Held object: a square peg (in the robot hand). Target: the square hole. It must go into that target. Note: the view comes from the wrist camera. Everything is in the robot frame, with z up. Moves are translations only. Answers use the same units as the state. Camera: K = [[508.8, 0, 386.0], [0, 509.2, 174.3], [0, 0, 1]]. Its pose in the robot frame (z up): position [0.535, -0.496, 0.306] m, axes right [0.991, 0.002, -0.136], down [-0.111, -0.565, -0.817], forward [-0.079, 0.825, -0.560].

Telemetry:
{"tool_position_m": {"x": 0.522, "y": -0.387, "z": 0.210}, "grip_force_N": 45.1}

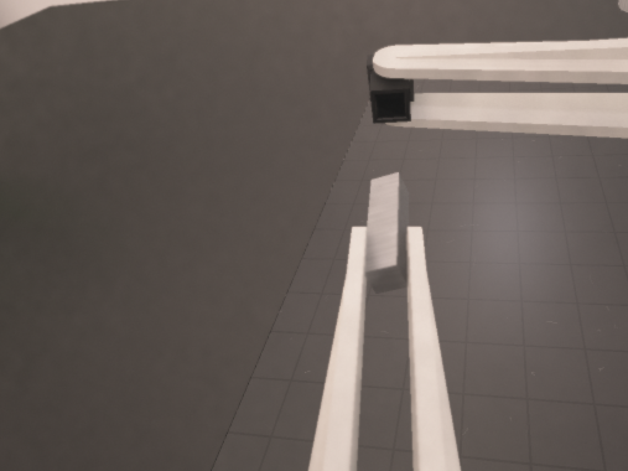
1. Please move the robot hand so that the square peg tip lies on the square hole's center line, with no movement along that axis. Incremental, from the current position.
{"x": 0.002, "y": -0.001, "z": 0.012}
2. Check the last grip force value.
45.1 N
